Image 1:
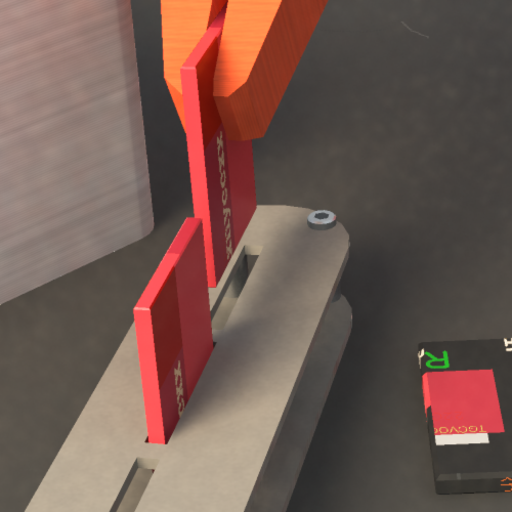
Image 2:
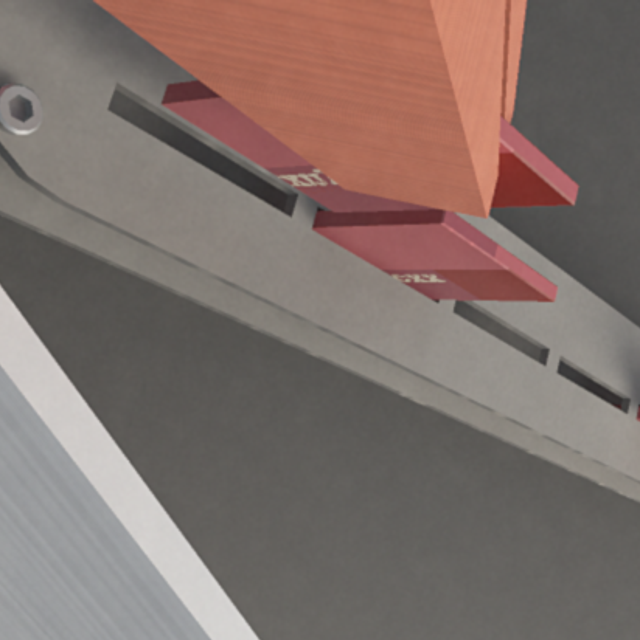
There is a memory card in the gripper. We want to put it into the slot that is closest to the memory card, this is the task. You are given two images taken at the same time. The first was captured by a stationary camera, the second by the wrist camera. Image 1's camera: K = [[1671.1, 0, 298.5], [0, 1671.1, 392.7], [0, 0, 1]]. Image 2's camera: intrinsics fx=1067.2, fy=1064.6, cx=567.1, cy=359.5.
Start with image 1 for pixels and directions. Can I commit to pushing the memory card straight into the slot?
Yes. It's lined up and straight, so push it straight in.

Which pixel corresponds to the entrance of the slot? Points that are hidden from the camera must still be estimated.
[234, 285]

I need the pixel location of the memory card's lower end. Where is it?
[230, 246]

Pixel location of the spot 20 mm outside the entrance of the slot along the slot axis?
[224, 159]

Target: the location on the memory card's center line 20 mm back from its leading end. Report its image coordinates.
[219, 116]

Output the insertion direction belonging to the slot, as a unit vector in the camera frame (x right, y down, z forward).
[0.05, 0.84, 0.54]

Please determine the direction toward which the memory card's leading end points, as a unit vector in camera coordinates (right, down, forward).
[0.05, 0.84, 0.54]

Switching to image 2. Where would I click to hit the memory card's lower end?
[256, 153]

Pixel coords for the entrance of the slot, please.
[211, 155]

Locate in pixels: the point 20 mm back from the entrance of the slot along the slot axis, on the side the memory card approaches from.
[349, 143]

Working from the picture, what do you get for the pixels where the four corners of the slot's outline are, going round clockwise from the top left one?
[116, 82], [298, 194], [291, 217], [107, 109]

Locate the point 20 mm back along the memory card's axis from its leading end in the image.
[404, 142]

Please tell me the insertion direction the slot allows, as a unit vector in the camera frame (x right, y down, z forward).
[-0.84, -0.05, 0.54]

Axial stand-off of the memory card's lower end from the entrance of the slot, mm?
6.5 mm

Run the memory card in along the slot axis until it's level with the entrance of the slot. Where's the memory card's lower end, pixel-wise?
[214, 157]

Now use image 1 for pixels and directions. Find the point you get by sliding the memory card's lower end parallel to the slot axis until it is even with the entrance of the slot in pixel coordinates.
[233, 286]
